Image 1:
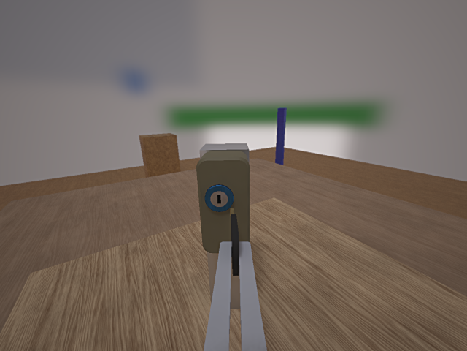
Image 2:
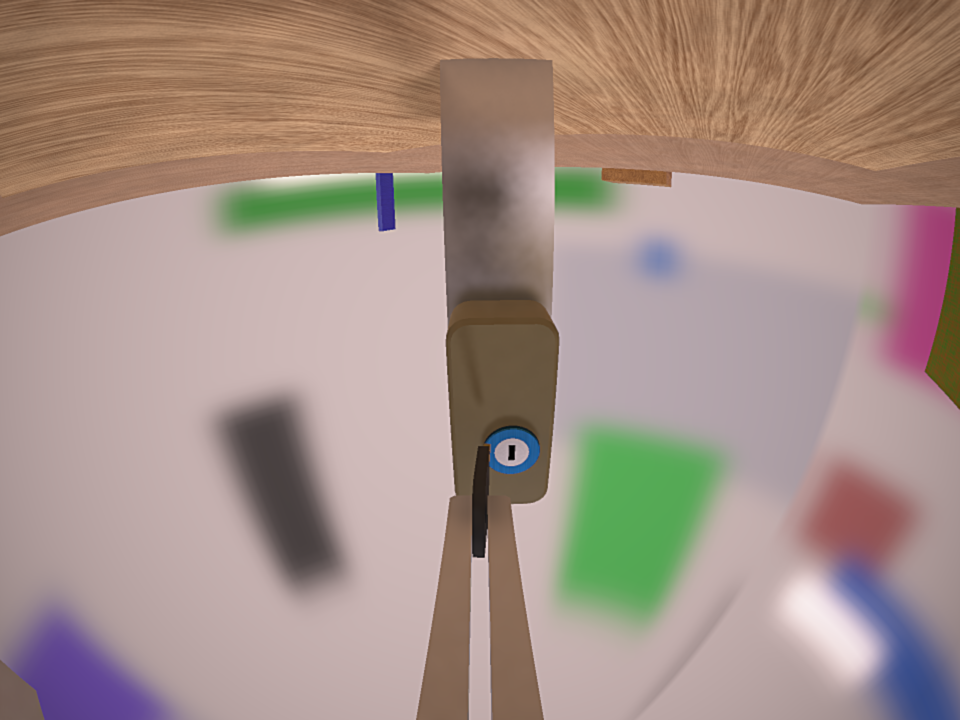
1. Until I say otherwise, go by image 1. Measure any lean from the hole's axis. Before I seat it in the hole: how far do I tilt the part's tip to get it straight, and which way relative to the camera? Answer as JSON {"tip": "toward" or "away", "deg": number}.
{"tip": "away", "deg": 6}
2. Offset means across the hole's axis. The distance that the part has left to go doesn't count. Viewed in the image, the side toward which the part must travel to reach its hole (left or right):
Left
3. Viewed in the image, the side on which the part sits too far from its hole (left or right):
Right
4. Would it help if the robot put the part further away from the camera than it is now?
No
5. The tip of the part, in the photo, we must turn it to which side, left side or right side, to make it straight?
right
